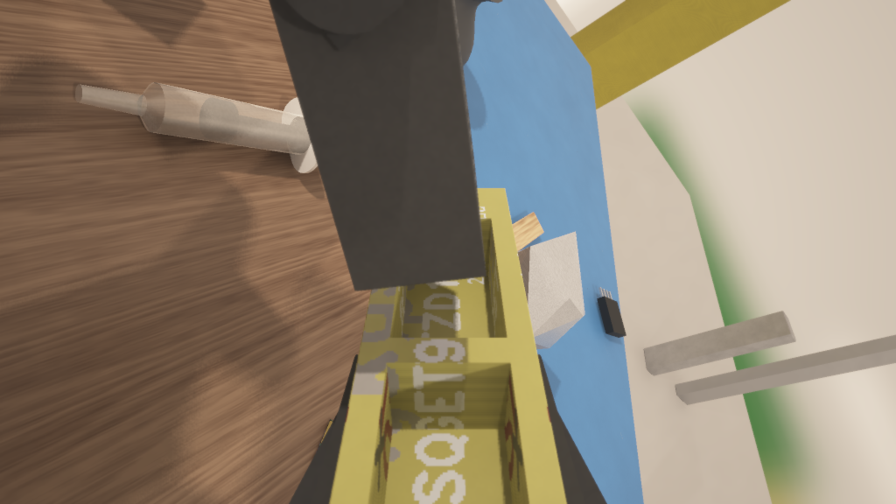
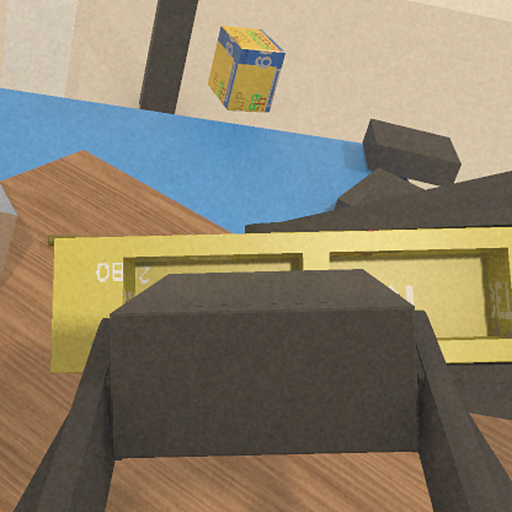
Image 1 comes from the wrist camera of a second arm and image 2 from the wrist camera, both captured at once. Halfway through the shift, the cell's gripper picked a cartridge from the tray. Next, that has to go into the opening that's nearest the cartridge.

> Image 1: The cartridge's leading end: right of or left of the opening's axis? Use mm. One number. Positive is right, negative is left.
-4
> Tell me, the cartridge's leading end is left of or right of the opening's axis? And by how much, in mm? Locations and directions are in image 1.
4 mm left
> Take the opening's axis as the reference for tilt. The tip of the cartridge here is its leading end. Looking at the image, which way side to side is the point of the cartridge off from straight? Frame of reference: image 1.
Right
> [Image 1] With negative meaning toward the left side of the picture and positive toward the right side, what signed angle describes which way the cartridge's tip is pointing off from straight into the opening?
+8°
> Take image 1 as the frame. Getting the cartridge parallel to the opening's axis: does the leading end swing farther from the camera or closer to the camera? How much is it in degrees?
1° farther
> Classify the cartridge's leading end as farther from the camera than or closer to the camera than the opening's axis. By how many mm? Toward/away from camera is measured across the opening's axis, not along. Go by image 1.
11 mm closer
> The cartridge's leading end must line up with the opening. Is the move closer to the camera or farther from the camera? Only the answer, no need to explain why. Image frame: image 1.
farther
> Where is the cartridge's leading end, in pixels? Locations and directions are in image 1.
[425, 216]
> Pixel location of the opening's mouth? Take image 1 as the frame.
[448, 268]
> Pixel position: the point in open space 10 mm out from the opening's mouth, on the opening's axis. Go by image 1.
[448, 223]
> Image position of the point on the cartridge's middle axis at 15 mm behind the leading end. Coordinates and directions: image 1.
[408, 123]
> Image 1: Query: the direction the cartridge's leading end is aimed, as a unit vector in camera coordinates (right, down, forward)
[0.14, 0.83, 0.54]
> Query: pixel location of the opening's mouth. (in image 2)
[213, 300]
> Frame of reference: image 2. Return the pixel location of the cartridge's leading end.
[266, 316]
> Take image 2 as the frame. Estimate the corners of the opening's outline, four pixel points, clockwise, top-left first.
[123, 257], [302, 252], [306, 344], [122, 348]
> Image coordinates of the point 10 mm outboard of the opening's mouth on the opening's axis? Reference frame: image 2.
[210, 299]
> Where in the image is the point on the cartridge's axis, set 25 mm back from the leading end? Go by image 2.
[265, 341]
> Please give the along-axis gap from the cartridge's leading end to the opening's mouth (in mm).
18
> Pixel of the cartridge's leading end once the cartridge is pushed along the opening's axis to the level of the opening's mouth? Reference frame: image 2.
[266, 316]
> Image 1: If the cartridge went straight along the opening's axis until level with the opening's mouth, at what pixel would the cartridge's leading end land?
[428, 305]
